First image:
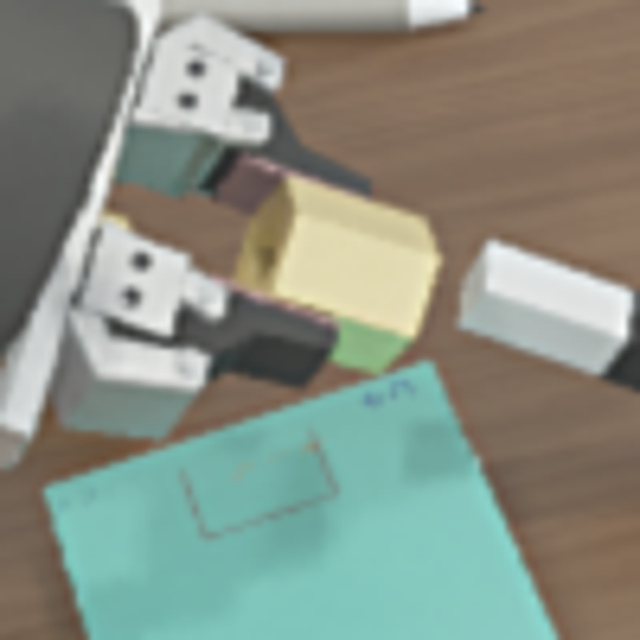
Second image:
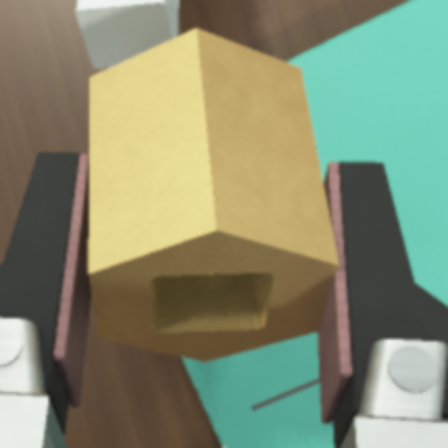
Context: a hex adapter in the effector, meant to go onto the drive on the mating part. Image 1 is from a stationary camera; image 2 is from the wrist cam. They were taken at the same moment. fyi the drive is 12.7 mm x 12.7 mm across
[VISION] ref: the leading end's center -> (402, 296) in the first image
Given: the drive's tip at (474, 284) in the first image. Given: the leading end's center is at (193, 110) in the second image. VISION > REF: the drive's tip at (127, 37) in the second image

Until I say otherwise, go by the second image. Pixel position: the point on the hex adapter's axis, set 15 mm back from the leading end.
(201, 203)

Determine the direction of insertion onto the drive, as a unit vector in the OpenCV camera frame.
[0.08, -0.83, 0.55]

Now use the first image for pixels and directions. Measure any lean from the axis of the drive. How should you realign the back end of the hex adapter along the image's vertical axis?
Tilt it up

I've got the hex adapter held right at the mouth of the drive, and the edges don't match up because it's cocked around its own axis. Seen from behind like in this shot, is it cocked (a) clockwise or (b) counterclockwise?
a

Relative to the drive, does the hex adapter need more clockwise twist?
No.

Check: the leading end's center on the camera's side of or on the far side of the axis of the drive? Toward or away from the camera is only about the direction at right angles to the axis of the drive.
camera's side

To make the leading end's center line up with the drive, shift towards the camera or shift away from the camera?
away

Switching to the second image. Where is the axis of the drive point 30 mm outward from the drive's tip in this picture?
(112, 217)

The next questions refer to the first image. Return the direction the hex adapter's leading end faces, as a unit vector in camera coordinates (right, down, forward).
[0.83, 0.35, 0.44]

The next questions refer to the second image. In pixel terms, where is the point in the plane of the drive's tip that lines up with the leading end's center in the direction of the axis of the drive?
(195, 30)

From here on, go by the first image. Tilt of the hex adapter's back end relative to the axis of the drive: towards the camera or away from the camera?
towards

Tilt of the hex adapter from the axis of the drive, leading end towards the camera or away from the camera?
away

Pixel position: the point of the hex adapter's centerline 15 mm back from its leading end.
(330, 274)

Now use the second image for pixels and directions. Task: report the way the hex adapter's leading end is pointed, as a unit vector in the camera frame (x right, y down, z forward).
[0.00, -0.80, 0.60]

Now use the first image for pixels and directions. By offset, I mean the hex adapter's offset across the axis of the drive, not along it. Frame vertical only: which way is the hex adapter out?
Toward the bottom

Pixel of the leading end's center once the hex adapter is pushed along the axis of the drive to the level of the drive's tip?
(471, 320)

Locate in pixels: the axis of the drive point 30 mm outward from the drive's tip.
(331, 233)

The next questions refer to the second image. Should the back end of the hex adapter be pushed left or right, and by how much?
Left, 5°

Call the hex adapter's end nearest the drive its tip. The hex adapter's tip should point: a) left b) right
b
